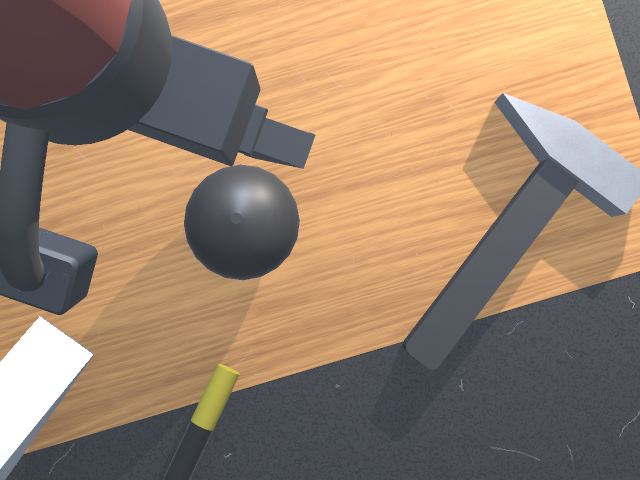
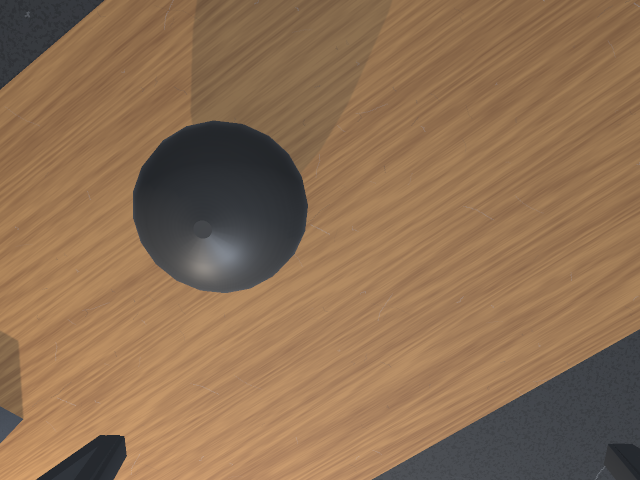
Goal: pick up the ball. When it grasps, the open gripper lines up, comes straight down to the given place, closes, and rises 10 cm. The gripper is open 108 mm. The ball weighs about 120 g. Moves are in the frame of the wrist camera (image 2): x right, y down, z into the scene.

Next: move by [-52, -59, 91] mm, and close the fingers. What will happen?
It's held firmly, and lifts cleanly.

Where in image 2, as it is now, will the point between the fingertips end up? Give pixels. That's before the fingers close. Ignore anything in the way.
[219, 210]

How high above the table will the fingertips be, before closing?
40 mm

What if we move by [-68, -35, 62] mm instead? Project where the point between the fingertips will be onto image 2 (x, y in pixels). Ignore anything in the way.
[156, 273]

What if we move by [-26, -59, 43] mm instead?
[270, 203]

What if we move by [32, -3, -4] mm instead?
[514, 444]
